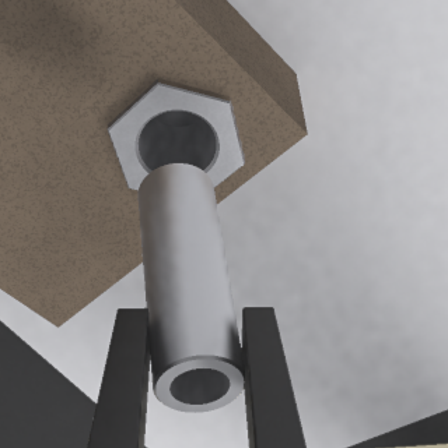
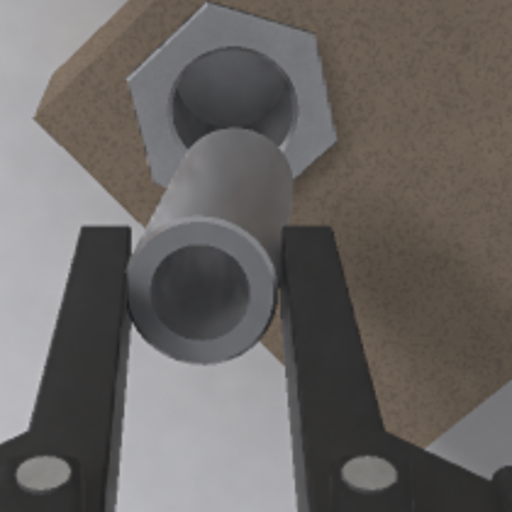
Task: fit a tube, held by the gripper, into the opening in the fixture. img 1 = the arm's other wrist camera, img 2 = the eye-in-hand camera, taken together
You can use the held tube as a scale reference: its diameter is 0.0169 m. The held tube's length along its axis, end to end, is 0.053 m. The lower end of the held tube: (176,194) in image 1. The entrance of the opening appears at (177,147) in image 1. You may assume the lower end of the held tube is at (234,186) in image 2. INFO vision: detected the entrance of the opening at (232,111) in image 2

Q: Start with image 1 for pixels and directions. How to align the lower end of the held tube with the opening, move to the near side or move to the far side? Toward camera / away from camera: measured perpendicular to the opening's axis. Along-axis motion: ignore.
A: Far side
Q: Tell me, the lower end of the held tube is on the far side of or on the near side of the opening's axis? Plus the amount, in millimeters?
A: Near side, 4.3 mm
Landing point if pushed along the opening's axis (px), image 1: (177,132)
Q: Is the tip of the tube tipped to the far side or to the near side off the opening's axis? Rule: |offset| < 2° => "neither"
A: Near side
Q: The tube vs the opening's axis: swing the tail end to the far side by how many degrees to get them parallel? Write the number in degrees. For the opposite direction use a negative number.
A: -5
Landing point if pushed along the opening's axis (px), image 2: (232,138)
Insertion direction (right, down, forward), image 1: [0.01, -0.71, 0.71]
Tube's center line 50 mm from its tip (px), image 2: (202,284)
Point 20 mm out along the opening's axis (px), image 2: (235,146)
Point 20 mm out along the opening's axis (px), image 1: (176,195)
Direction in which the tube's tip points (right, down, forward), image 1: [-0.08, -0.76, 0.64]
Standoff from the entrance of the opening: 25.8 mm
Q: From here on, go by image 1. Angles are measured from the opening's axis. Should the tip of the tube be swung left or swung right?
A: It should be swung right.
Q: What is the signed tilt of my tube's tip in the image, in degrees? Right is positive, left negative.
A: -5°
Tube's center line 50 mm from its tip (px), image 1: (198,372)
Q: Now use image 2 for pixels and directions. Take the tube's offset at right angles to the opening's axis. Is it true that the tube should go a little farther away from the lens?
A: No
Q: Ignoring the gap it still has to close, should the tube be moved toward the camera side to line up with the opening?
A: Yes
